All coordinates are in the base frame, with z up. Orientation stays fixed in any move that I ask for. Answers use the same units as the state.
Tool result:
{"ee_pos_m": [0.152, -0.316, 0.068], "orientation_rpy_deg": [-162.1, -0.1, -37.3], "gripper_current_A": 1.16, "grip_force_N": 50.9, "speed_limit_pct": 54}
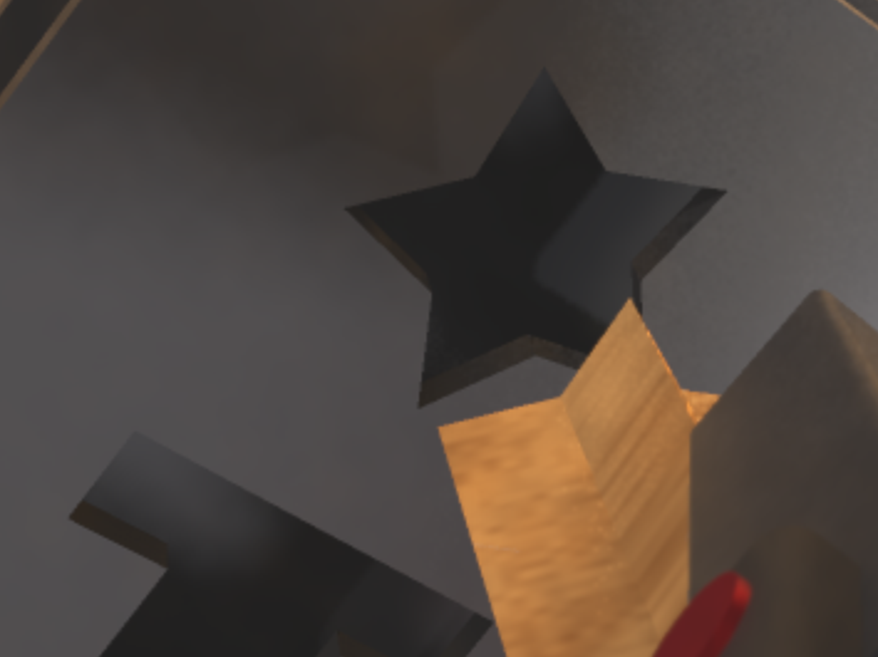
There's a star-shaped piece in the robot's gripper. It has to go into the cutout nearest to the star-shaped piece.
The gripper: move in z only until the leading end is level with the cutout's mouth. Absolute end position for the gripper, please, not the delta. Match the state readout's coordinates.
[0.152, -0.316, 0.045]
